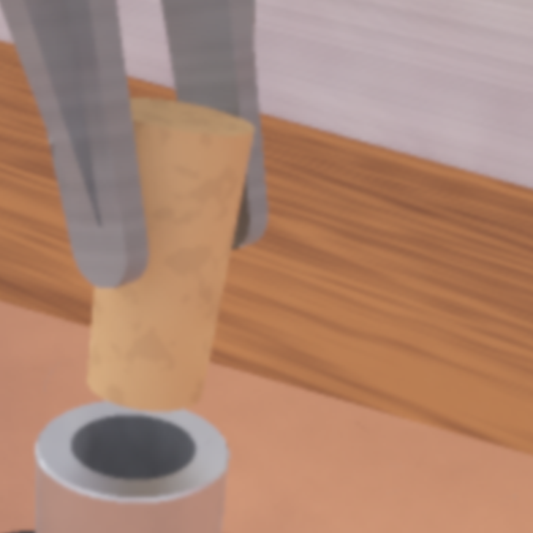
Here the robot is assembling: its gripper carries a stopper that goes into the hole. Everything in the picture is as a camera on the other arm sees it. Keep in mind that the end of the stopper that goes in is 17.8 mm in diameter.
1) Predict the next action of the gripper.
Swing the stopper's tail end 4° left and 4° to the near side, pivoting on its tip. Move the stopper 1 mm left and 2 mm to the near side. Then push it straight in.

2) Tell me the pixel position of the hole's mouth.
(133, 445)

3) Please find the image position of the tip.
(145, 386)

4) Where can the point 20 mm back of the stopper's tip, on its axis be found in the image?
(163, 253)

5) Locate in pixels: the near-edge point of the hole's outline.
(131, 479)

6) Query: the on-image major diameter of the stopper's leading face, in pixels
115

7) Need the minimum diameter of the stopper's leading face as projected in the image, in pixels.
47

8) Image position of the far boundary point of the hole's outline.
(135, 414)

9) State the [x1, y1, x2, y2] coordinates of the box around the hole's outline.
[70, 414, 196, 480]

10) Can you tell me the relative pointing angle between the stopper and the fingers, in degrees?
18

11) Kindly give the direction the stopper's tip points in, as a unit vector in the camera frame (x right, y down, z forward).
[-0.18, 0.89, 0.42]

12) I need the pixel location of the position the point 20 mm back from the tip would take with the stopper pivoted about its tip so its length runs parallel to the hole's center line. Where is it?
(152, 256)

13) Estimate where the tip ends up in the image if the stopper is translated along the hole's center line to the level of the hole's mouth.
(142, 438)
